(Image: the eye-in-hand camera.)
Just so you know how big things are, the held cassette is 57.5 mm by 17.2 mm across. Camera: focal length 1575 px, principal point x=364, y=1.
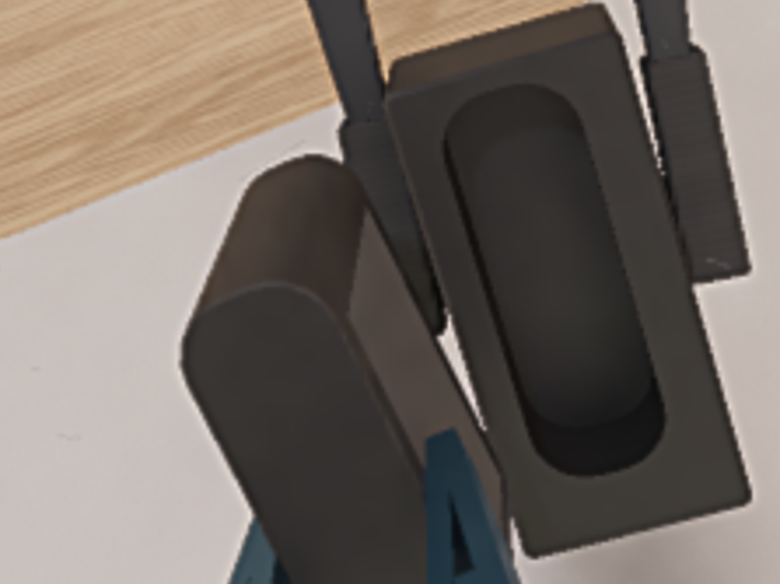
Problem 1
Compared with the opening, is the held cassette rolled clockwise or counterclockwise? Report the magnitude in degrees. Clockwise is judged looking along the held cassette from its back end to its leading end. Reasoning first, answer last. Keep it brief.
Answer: Across its leading end, its midline runs from x=316, y=378 to x=434, y=328
Matched to the opening, that would run from x=313, y=370 to x=437, y=337
So it's rolled about 8° counterclockwise
=> counterclockwise, 8 deg
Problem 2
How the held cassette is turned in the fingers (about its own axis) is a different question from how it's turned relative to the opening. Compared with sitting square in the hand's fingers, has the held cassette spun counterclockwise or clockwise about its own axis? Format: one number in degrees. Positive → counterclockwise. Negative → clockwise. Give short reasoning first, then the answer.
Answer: Across its leading end, its midline runs from x=316, y=378 to x=434, y=328
Square in the fingers, that would run from x=316, y=378 to x=434, y=328
So it's rolled about 0°
=> 0
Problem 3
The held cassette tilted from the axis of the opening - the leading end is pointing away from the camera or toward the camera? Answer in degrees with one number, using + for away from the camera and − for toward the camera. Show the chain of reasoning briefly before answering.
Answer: If it were straight, the held cassette would be seen about 23° from end-on
It's seen about 23° from end-on
Its back end leans 23 - 23 = 0°
=> 0
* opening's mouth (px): x=555, y=284
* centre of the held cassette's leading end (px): x=375, y=353
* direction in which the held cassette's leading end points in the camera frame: [0.05, -0.18, 0.98]
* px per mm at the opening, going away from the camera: 6.6
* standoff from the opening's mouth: 21.7 mm
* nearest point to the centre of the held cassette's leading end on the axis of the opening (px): x=566, y=344
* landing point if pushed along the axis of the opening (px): x=382, y=293
